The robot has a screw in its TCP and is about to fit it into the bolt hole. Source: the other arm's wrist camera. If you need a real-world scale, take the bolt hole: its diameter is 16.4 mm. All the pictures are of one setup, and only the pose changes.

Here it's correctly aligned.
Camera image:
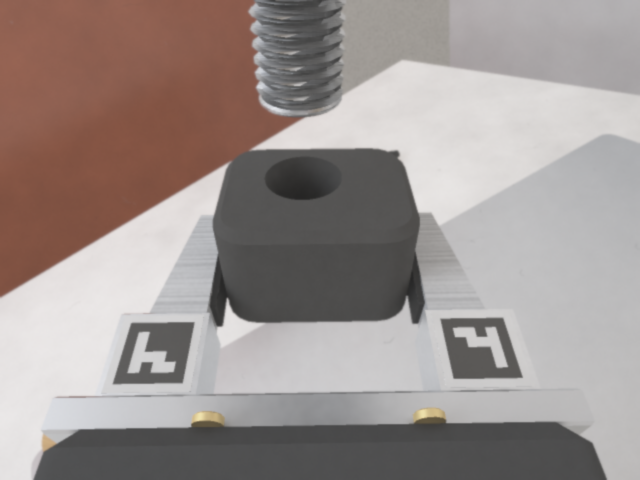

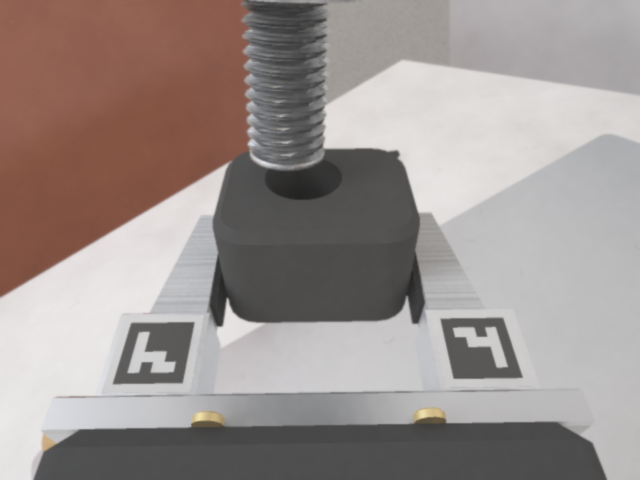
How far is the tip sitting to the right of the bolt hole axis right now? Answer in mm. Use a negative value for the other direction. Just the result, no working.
-3.2

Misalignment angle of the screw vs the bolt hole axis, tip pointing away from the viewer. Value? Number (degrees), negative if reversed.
-8

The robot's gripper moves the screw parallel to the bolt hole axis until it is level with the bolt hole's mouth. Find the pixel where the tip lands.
[288, 172]

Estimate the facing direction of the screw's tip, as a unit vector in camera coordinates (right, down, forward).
[-0.04, 0.83, 0.56]

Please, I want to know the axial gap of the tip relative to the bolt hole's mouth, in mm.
4.0 mm

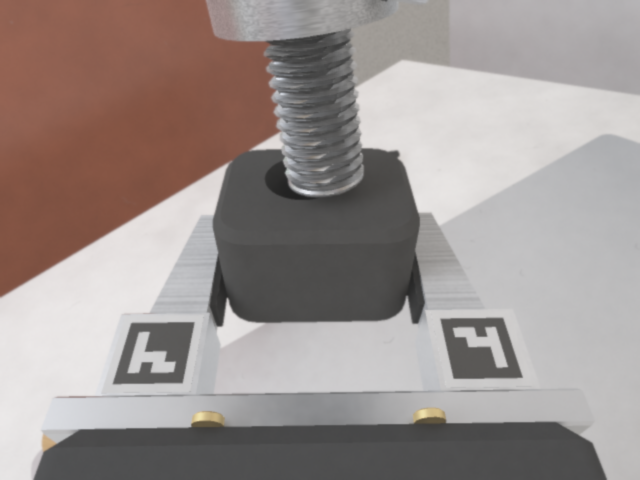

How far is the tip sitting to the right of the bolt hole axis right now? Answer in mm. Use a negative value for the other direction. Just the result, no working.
+4.7

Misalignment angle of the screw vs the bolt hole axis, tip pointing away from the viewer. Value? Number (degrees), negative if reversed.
-6

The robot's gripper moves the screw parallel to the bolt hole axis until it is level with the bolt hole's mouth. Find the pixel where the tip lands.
[325, 185]

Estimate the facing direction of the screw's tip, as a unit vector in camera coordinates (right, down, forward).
[0.12, 0.81, 0.58]

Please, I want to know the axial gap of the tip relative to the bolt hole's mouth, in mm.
1.6 mm

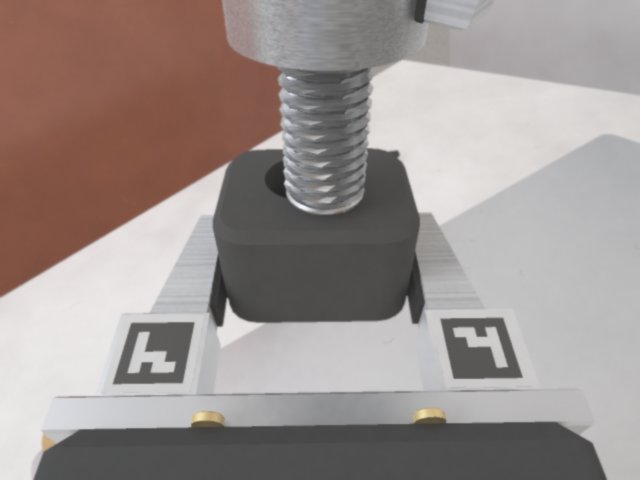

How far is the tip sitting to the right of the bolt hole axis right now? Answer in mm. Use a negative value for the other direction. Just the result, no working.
+4.4

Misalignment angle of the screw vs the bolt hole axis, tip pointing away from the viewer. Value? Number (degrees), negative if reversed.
0

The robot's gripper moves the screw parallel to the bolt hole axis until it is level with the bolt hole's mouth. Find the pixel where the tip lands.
[324, 195]

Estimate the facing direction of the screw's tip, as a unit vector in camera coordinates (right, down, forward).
[0.00, 0.75, 0.66]

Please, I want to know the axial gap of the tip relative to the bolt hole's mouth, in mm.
0.6 mm
